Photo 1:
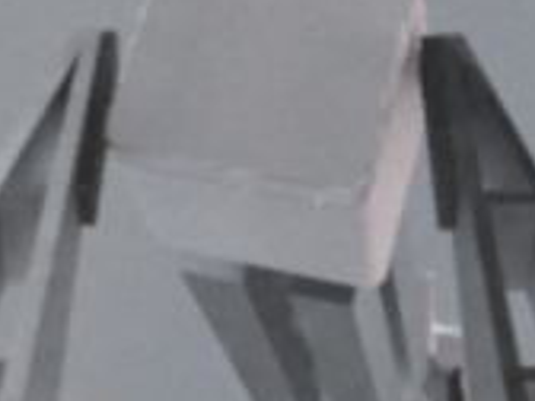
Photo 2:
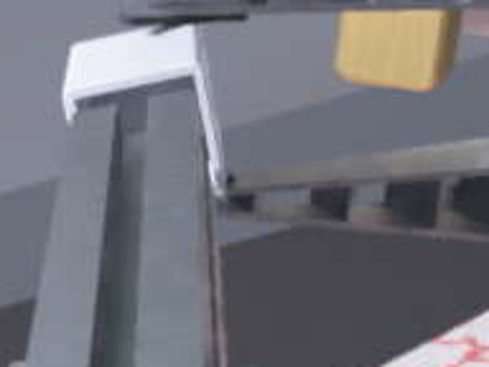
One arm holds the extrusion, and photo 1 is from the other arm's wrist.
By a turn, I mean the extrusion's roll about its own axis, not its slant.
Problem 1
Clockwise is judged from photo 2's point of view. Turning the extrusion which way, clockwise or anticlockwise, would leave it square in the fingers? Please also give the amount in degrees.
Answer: 14 degrees clockwise
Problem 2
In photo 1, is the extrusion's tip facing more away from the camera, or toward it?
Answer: toward
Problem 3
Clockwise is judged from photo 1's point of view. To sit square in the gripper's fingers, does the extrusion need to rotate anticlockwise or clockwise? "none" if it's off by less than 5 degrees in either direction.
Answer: anticlockwise
